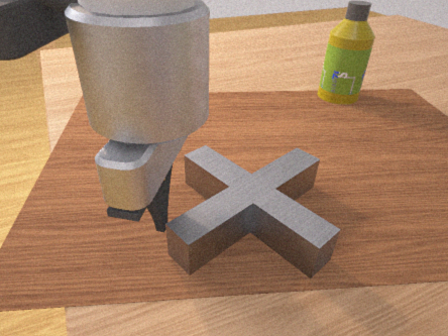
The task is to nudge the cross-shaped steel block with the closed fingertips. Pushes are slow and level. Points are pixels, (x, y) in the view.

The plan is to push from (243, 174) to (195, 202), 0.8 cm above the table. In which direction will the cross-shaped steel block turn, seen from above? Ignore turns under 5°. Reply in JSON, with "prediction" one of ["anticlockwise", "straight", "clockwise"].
{"prediction": "anticlockwise"}
